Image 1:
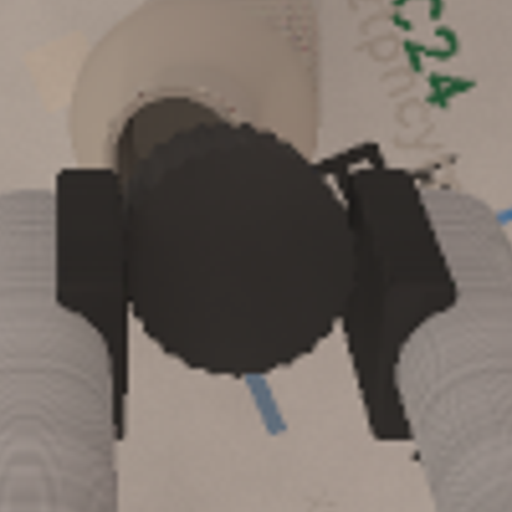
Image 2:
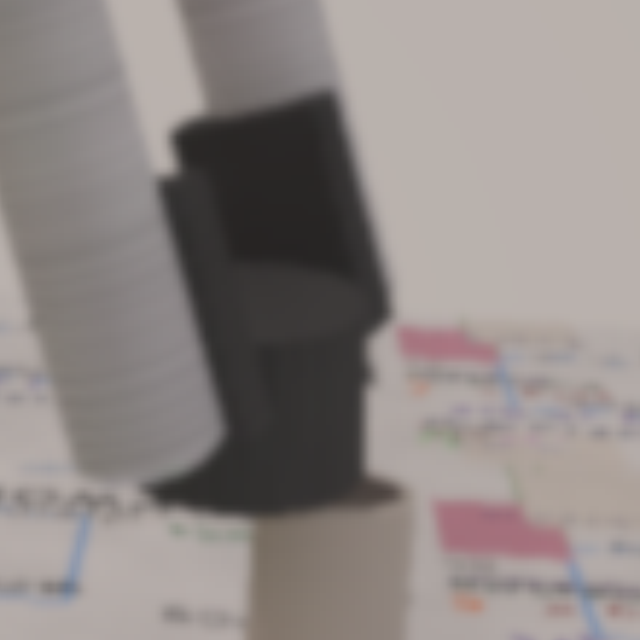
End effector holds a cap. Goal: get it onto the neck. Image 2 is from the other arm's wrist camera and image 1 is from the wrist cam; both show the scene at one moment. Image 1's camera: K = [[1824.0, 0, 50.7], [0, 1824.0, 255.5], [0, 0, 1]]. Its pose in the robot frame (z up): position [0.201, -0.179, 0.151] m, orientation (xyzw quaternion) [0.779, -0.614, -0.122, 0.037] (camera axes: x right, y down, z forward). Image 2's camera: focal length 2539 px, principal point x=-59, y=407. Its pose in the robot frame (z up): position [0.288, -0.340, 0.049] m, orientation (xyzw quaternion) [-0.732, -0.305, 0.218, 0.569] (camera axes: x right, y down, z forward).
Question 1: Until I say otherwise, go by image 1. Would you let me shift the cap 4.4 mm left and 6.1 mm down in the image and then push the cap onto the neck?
Not yet. That move goes the wrong way. Swing the cap's rear end 8 degrees left, pivoting on its leading end. Shift the cap 4.4 mm left and 6.1 mm up in the image. Then push it straight on.
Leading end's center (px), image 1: x=222, y=228
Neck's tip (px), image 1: x=175, y=157
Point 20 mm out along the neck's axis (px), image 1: x=155, y=196
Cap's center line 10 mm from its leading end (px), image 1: x=233, y=251
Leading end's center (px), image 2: x=246, y=470
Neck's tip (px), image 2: x=335, y=488
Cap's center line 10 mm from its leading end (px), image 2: x=246, y=355
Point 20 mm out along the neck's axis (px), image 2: x=353, y=249
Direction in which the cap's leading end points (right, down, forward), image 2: [0.04, 0.93, 0.38]
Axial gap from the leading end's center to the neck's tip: 1.5 mm
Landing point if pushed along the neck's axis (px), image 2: x=245, y=488
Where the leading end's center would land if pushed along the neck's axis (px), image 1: x=223, y=225
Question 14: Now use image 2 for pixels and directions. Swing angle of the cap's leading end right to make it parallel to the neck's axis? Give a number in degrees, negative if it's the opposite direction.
-3
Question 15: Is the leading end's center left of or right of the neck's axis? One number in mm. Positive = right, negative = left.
-7.3
